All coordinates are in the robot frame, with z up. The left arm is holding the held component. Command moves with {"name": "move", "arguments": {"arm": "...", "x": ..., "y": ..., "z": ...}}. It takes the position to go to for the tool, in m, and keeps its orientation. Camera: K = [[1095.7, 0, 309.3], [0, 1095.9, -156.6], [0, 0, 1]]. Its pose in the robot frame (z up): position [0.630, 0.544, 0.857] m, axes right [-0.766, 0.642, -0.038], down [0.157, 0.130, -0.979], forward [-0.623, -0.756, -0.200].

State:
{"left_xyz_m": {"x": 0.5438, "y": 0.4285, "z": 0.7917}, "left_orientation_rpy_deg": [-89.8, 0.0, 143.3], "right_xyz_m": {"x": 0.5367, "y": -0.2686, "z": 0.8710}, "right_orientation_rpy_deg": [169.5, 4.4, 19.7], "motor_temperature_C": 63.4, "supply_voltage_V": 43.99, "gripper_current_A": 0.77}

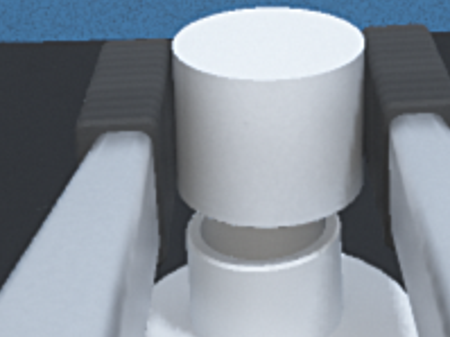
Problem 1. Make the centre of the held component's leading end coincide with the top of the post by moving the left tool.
{"name": "move", "arguments": {"arm": "left", "x": 0.5455, "y": 0.4286, "z": 0.7855}}
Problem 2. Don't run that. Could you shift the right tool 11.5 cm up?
{"name": "move", "arguments": {"arm": "right", "x": 0.5367, "y": -0.2686, "z": 0.9860}}
